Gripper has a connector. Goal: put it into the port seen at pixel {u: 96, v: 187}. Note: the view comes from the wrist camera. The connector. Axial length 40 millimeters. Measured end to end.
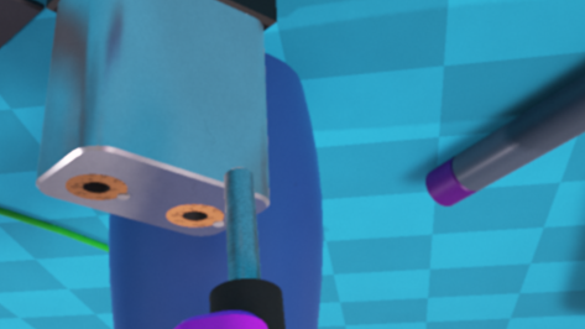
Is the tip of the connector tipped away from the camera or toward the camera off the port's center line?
away

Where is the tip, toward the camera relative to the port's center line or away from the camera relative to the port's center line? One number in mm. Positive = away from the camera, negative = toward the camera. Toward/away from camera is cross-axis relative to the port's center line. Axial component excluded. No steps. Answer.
-23.7

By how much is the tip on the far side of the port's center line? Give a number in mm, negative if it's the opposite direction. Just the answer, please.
-23.7

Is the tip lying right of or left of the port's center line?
right

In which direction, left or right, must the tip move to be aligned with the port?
left

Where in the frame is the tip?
(238, 173)

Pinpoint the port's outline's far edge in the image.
(97, 193)

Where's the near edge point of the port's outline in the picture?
(95, 181)

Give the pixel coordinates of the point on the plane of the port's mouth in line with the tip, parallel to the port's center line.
(237, 121)

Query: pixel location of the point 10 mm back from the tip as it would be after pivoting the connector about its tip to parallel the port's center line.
(239, 243)
